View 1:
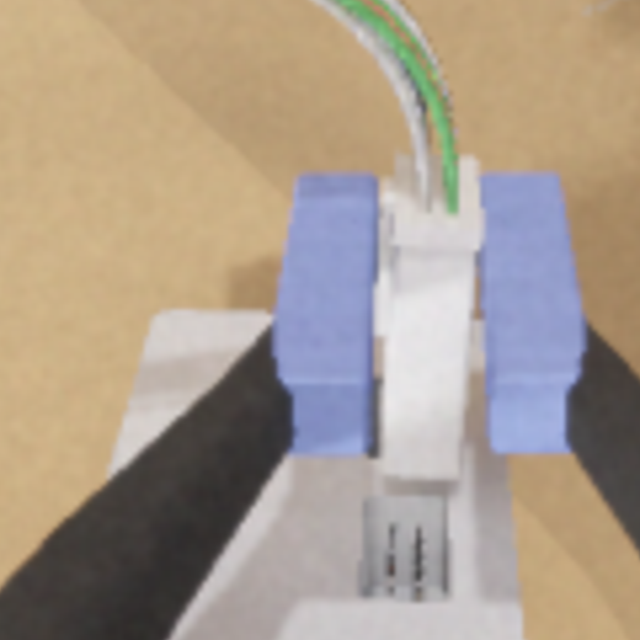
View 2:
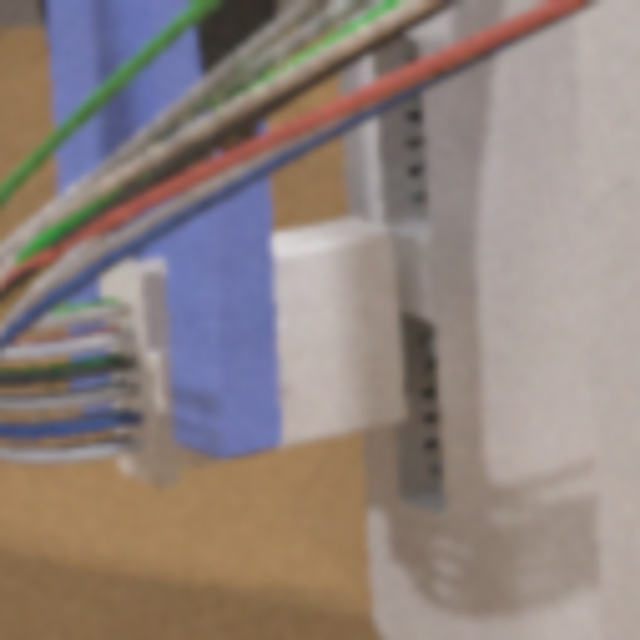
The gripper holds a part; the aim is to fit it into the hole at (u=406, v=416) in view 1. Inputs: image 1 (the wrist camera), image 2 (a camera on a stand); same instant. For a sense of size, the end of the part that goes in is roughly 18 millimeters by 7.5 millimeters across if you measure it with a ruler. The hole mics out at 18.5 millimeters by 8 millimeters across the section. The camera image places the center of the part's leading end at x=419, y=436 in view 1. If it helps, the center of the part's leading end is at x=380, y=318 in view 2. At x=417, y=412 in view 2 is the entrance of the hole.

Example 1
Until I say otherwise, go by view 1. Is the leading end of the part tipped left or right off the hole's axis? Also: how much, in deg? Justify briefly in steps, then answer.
Leading end at x=419, y=436
20 mm back along its center line: x=432, y=250
If it were straight, that would be at x=425, y=251
The difference has a component of 7.5 px right
At about 10.56 px/mm, that's 7.5 / 10.56 = 0.7 mm
Its back end leans asin(0.7 / 20) = 2° that way, so its leading end points left
Answer: 2 deg left
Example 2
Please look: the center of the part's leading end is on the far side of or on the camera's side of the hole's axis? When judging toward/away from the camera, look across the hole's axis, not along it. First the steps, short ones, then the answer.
View 1: leading end at x=419, y=436, hole at x=406, y=416
View 2: leading end at x=380, y=318, hole at x=417, y=412
Let g be the gap along the axis, d the offset away from view 1's camera, and s the offset to the right in view 1
s ≈ 1.3 mm
In view 1 it looks -2.0 mm out along the axis: 0.88 g + 0.47 d = -2.0
In view 2 it looks -9.0 mm across the axis (down is positive): 0.95 d - 0.31 s = -9.0
Solving: g = 2.6 mm, d = -9.0 mm
Answer: camera's side
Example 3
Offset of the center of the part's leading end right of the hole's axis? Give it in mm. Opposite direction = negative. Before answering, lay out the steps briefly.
Leading end at x=419, y=436, hole at x=406, y=416
Gap along the axis ≈ 2.6 mm
Pushed straight in, it lands at x=418, y=459
Its miss has a component of 13.0 px right
Scale that way ≈ 9.91 px/mm
Offset = 13.0 / 9.91 = 1.3 mm
Answer: 1.3
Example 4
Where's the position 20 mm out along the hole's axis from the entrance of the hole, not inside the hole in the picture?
x=411, y=239
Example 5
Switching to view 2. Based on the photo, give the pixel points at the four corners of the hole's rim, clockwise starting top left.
x=387, y=306, x=435, y=321, x=446, y=517, x=399, y=500
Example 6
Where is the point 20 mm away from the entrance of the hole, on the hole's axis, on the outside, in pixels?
x=232, y=452
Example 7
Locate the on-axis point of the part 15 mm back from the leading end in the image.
x=238, y=350
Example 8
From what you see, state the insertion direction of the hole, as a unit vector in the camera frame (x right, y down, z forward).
[0.83, -0.26, 0.50]
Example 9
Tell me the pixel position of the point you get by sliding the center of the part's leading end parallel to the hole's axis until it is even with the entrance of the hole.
x=404, y=313
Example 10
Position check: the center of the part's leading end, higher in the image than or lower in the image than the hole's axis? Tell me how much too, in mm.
9.0 mm higher
